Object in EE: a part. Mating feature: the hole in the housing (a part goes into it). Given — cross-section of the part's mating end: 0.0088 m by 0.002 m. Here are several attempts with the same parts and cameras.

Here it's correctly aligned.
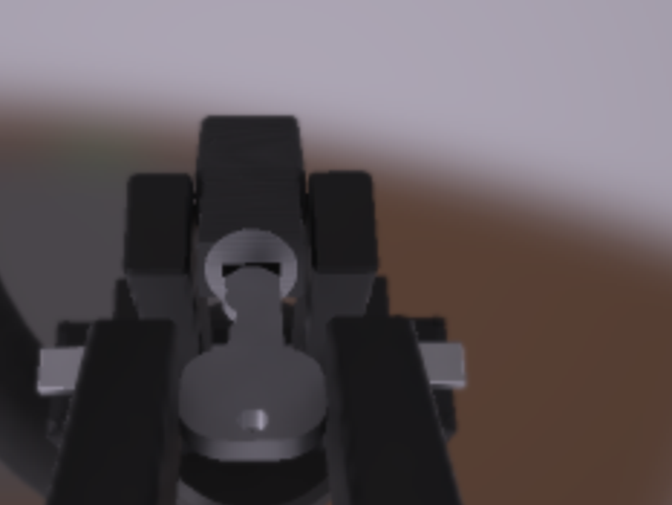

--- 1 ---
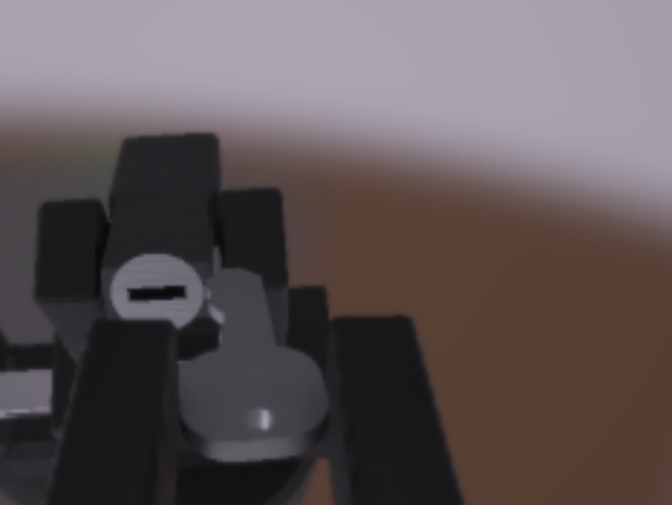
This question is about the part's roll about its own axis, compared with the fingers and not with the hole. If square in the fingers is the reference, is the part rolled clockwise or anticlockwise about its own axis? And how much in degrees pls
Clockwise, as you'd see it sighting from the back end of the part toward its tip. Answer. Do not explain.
0 deg

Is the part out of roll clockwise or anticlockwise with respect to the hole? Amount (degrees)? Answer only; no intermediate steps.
clockwise, 3 deg

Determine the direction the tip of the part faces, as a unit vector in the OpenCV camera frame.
[-0.12, -0.42, 0.90]

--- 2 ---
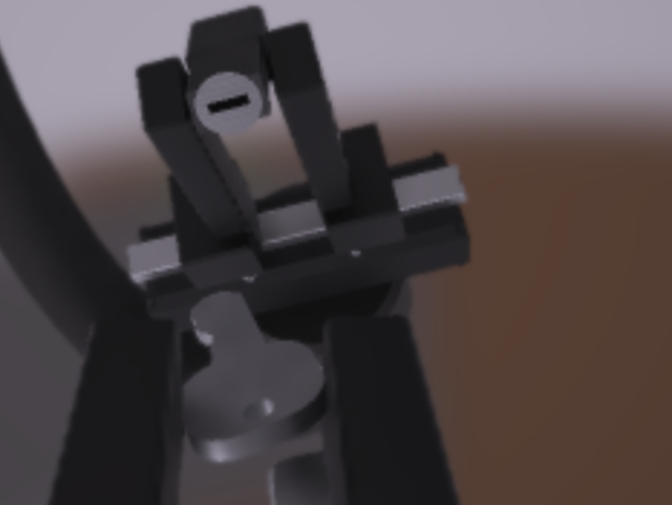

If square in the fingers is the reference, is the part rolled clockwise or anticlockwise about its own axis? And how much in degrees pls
anticlockwise, 17 deg

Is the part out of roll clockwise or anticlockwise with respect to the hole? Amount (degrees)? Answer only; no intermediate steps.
anticlockwise, 1 deg

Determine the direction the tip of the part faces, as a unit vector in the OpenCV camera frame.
[-0.21, -0.27, 0.94]

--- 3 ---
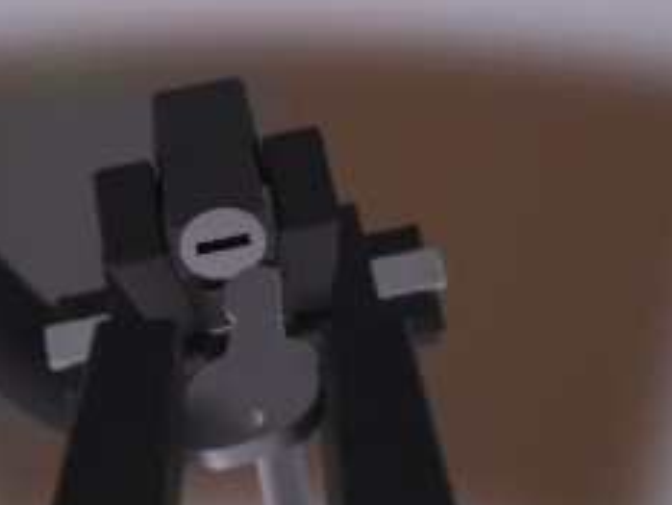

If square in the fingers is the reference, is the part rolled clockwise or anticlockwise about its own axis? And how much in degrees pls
anticlockwise, 21 deg

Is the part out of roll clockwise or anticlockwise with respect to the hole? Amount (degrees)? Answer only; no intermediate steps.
anticlockwise, 11 deg

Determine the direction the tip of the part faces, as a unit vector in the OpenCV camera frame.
[-0.02, -0.43, 0.90]

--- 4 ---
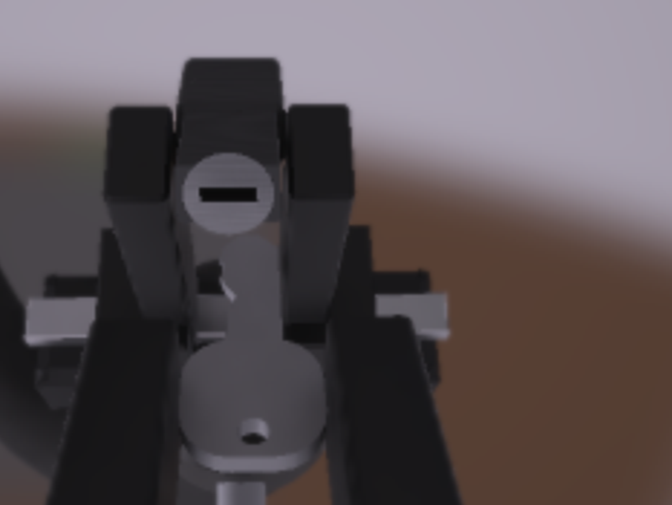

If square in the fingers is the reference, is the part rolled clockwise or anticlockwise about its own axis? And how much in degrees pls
0 deg

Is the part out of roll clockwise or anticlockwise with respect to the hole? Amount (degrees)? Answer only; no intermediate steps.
0 deg

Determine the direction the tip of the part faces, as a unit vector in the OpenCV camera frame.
[-0.03, -0.62, 0.79]

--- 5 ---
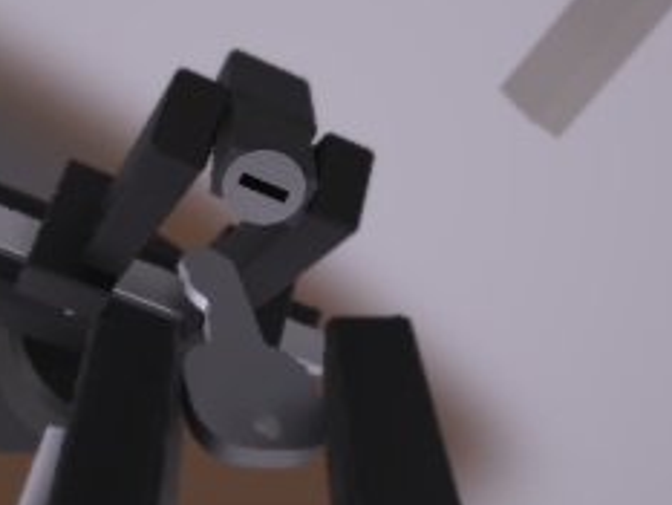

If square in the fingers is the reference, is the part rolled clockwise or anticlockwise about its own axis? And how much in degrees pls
clockwise, 20 deg

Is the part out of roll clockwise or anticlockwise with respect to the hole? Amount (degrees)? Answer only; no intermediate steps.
anticlockwise, 7 deg

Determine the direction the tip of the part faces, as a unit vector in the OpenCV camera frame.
[-0.27, -0.55, 0.79]
